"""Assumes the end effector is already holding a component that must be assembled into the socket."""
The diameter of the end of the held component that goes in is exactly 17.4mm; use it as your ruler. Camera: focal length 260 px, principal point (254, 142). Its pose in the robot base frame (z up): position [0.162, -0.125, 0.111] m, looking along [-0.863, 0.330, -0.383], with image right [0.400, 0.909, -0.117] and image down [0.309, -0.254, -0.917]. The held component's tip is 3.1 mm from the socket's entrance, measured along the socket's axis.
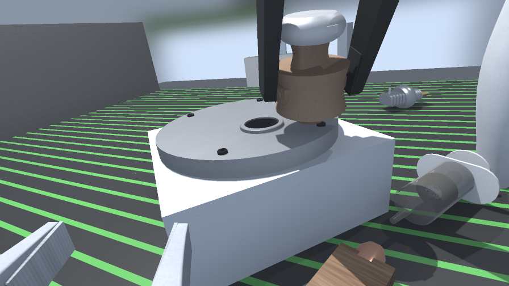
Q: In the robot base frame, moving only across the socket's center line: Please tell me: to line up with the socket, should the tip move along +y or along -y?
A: -y

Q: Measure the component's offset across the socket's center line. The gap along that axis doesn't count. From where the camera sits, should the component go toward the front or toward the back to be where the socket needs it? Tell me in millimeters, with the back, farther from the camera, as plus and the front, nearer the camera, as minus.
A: +8 mm

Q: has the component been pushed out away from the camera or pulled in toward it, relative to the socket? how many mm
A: pulled in toward the camera, 8 mm

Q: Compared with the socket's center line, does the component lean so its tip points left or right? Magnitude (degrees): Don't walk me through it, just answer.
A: Left, 1 deg

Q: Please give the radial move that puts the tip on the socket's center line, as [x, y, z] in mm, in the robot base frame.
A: [-20.5, -20.8, 0.0]

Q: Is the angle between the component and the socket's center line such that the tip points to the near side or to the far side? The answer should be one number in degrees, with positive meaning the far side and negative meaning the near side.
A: 9

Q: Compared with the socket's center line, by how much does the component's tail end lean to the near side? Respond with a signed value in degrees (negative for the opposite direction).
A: 9

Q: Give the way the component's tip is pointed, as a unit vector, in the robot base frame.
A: [-0.15, 0.06, -0.99]

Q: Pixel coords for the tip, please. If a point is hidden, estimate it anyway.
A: (310, 117)

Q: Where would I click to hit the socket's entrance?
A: (261, 122)

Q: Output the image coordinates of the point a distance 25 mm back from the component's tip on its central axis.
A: (310, 73)

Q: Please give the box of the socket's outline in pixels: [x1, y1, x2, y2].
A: [245, 117, 277, 128]

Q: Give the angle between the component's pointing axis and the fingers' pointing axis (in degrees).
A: 10 deg

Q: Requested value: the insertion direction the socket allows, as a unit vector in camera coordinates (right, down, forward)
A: [0.12, 0.92, 0.38]

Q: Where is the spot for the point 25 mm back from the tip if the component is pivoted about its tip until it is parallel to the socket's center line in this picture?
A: (308, 71)

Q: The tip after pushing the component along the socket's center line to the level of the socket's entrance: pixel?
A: (310, 122)

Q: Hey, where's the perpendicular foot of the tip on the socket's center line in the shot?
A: (260, 117)
